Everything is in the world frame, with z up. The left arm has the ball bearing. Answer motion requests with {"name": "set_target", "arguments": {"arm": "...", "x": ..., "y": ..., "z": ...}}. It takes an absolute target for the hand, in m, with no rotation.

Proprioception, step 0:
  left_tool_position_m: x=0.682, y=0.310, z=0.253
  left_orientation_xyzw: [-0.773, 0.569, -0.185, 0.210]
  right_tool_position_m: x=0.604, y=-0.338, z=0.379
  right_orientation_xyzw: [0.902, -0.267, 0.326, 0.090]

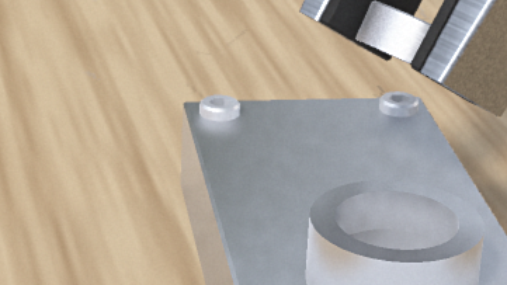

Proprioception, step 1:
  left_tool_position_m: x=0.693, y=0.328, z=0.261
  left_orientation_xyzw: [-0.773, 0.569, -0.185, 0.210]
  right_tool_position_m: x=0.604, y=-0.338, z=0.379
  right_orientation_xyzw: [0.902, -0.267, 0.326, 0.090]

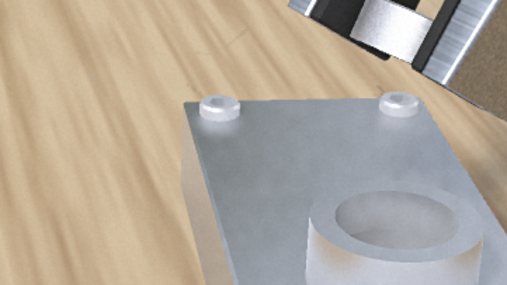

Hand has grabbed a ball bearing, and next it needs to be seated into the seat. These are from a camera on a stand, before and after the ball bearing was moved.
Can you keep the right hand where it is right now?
{"name": "set_target", "arguments": {"arm": "right", "x": 0.604, "y": -0.338, "z": 0.379}}

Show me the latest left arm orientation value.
[-0.773, 0.569, -0.185, 0.210]

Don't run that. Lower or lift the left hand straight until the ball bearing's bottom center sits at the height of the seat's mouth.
{"name": "set_target", "arguments": {"arm": "left", "x": 0.693, "y": 0.328, "z": 0.238}}
